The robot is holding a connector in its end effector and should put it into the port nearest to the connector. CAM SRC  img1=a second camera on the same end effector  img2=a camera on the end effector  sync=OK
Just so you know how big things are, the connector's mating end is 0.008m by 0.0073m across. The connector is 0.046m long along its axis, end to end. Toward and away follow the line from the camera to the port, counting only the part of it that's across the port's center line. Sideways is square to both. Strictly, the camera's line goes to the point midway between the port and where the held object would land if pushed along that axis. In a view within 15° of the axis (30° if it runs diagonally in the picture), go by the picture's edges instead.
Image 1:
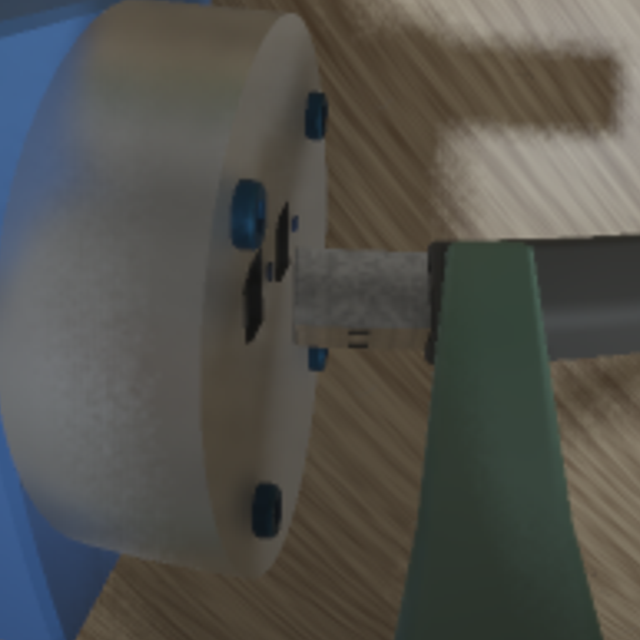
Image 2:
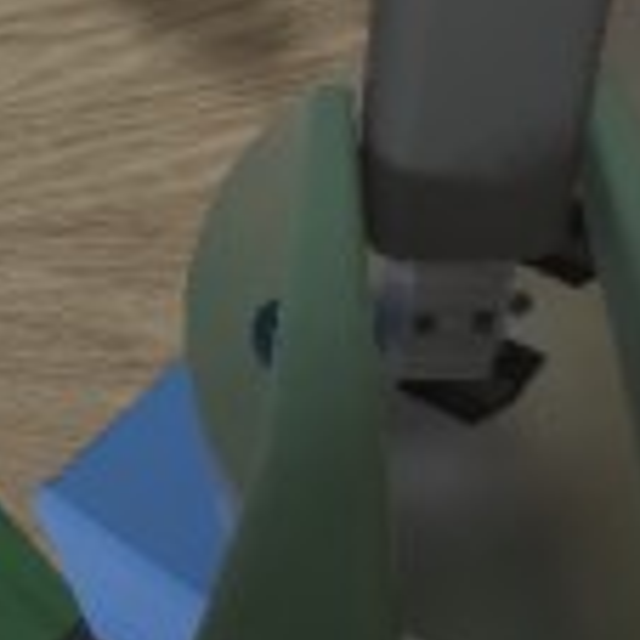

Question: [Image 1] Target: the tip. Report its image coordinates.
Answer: [294, 299]
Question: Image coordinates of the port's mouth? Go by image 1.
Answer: [253, 299]
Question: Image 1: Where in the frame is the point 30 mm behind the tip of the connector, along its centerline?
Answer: [617, 296]
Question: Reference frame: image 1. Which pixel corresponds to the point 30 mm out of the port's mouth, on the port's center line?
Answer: [581, 316]
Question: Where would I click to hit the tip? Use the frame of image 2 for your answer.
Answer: [438, 340]
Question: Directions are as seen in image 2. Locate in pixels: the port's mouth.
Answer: [465, 369]
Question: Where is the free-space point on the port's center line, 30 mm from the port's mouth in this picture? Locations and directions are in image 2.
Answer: [470, 50]
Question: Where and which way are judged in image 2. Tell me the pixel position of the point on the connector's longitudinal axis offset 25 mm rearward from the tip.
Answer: [481, 37]
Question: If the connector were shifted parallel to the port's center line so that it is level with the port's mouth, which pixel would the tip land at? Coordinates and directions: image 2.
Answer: [438, 374]
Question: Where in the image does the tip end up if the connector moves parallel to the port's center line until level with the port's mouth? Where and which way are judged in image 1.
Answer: [249, 294]
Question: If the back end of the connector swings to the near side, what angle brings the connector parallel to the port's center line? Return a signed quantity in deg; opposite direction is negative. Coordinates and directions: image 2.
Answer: 6
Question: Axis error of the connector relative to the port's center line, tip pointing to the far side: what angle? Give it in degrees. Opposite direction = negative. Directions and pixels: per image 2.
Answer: -6
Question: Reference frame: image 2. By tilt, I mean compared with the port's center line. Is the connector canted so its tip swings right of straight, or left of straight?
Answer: Left
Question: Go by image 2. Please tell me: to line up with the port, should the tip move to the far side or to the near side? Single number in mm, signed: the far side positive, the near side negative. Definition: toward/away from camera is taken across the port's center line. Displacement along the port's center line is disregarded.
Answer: 0
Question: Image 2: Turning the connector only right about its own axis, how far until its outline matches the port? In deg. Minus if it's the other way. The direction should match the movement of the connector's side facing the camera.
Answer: -39
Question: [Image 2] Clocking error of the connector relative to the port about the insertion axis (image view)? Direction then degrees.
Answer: CCW 39 deg
